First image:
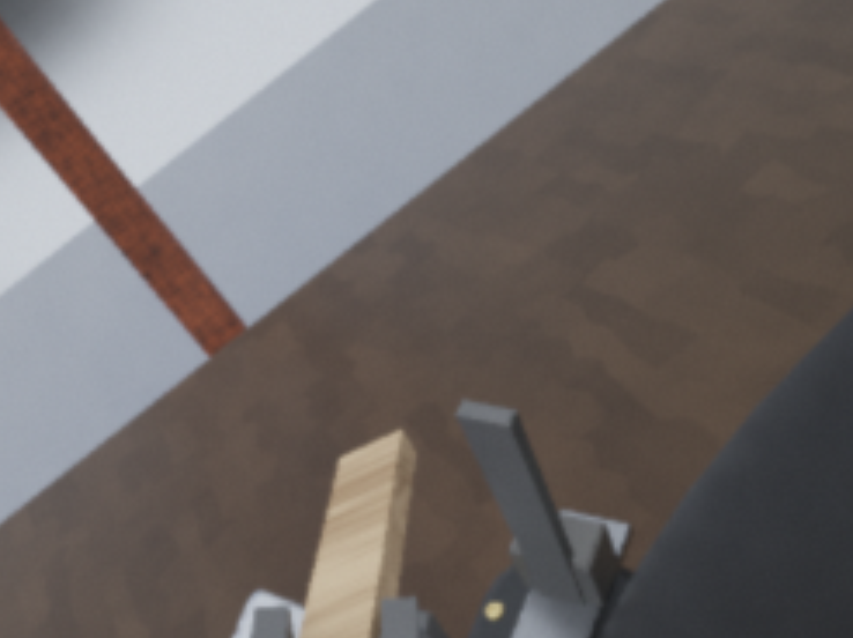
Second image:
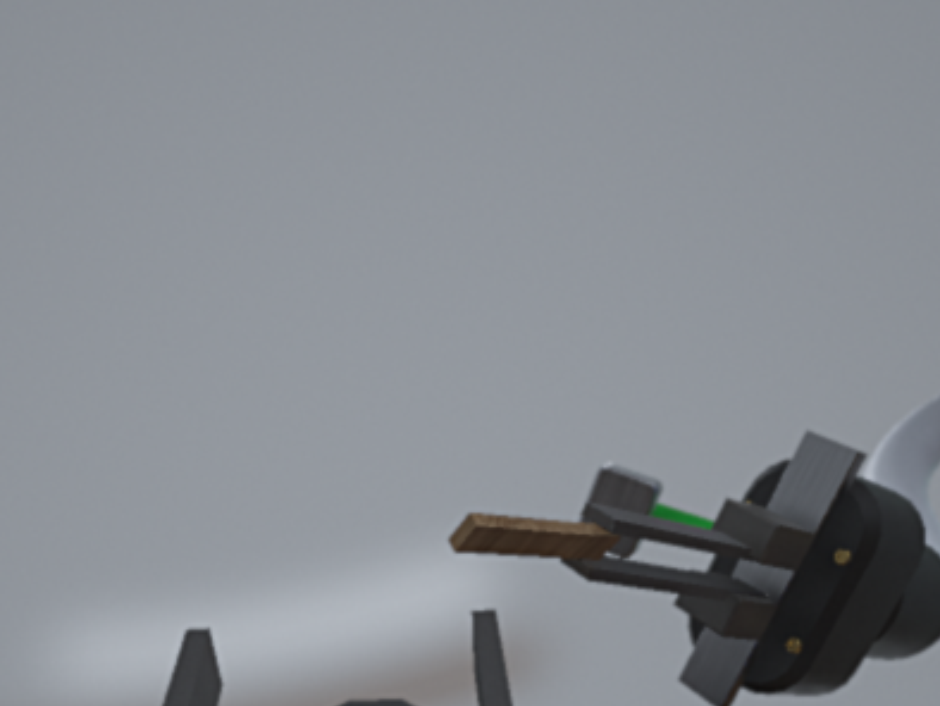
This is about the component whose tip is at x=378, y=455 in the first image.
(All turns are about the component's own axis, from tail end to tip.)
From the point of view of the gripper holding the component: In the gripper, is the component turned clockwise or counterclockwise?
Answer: Counterclockwise

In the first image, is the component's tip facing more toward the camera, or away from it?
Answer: Away

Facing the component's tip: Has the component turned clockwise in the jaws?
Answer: Yes
